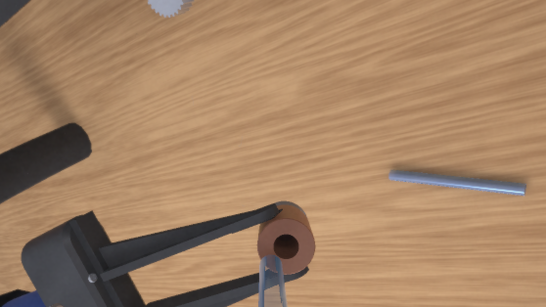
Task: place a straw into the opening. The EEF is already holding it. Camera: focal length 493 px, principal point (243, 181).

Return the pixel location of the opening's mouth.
(286, 246)
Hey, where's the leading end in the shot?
(270, 265)
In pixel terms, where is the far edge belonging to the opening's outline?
(286, 259)
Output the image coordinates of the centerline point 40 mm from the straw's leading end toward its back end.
(272, 301)
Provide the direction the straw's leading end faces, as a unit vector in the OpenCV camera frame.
[0.04, -0.12, 0.99]
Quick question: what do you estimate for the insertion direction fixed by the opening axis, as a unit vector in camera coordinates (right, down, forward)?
[0.06, -0.13, 0.99]
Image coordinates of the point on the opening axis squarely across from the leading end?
(286, 249)
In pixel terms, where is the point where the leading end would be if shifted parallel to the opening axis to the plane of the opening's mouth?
(270, 262)
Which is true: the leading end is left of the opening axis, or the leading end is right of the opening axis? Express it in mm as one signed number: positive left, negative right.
+7
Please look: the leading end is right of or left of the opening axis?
left
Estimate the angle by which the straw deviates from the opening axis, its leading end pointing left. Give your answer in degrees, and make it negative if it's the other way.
+1.2
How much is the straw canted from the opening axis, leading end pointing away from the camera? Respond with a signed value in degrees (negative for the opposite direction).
+0.2
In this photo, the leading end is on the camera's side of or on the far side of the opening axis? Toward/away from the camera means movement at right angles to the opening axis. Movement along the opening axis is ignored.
far side
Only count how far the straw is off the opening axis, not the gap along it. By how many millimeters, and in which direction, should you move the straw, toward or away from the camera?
7 mm toward the camera
